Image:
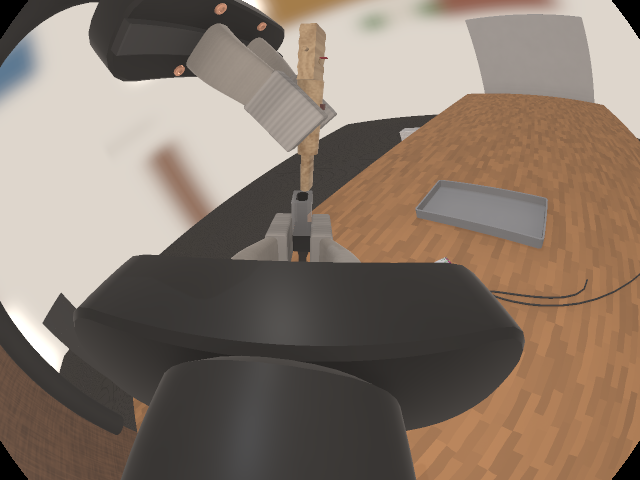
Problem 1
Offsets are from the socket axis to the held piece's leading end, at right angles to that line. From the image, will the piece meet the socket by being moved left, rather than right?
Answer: Yes
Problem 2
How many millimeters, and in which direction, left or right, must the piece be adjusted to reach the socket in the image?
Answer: 1.9 mm, left
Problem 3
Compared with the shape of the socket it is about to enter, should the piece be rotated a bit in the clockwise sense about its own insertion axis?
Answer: No
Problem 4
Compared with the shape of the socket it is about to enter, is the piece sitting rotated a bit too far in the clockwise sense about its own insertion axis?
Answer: Yes
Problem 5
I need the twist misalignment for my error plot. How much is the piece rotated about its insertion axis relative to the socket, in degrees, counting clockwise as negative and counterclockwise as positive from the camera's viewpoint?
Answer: -14°
